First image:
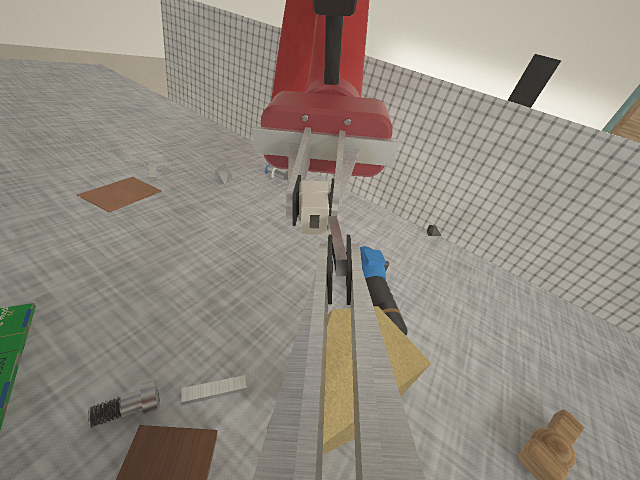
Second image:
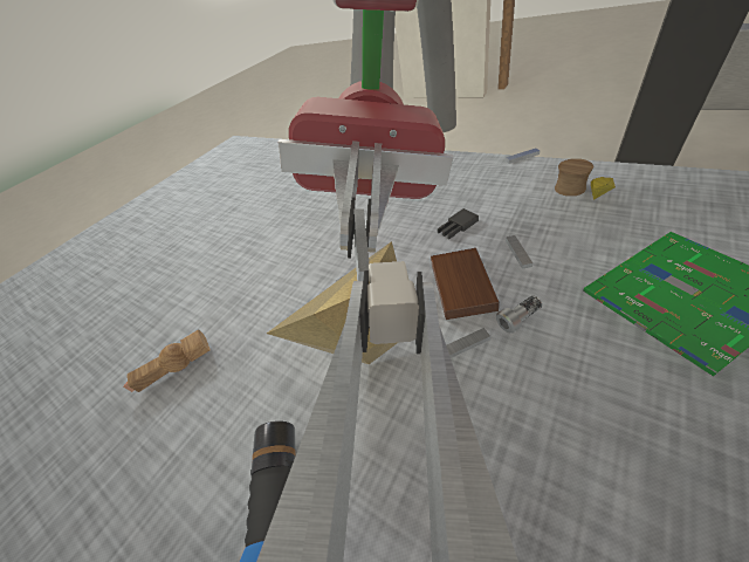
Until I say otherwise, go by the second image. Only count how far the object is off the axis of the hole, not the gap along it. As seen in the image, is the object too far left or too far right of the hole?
Too far left
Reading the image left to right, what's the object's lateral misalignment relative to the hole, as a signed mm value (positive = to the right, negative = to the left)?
-9.9 mm
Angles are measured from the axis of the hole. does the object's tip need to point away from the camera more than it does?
no
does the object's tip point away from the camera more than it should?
yes
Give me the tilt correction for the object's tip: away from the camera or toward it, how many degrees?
Toward the camera, 10°
